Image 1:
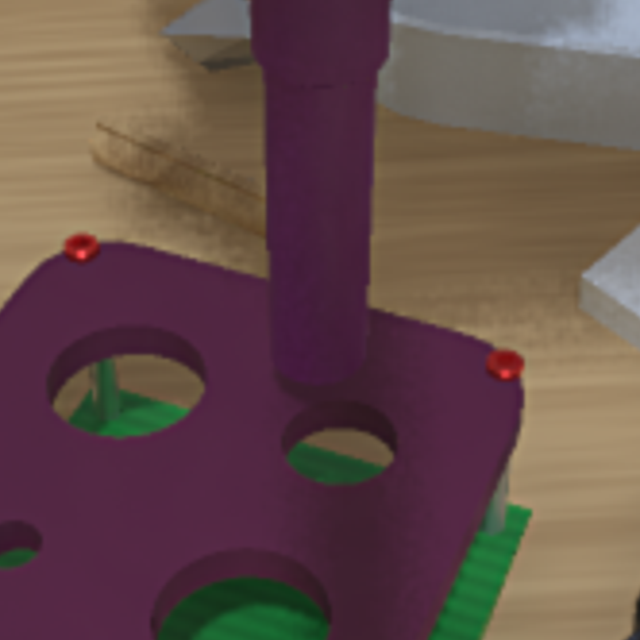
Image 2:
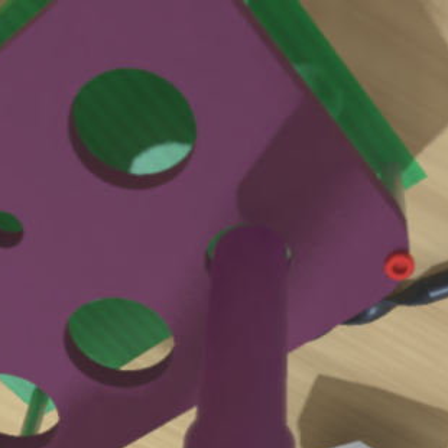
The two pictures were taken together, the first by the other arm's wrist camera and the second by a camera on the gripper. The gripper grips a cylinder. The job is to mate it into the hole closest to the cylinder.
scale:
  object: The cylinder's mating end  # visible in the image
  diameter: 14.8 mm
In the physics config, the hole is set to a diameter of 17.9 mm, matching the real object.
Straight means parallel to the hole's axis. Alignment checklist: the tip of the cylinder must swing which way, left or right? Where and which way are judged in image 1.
right
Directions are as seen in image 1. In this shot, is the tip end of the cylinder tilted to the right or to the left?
It's tilted to the left.
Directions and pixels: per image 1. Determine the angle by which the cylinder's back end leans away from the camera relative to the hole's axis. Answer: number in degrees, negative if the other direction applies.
0
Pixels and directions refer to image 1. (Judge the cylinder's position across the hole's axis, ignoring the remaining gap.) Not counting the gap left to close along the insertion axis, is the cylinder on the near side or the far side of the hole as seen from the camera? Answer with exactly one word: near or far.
far
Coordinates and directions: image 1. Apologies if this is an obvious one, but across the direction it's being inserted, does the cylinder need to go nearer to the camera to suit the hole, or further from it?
nearer
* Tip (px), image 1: (317, 350)
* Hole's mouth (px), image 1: (339, 441)
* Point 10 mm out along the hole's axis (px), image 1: (339, 395)
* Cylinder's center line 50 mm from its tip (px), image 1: (320, 72)
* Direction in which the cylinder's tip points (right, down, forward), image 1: [-0.07, 0.66, 0.75]
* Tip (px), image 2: (250, 257)
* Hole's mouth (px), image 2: (247, 261)
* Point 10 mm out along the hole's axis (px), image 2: (244, 288)
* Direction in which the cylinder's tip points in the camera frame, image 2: [0.08, -0.67, 0.73]
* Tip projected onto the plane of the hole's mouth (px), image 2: (253, 226)
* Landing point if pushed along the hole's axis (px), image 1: (319, 404)
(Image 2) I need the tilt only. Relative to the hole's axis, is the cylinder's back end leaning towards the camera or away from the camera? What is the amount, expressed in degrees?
Away, 1°
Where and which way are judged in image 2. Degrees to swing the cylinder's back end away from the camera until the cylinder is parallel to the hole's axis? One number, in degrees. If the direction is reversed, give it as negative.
-1
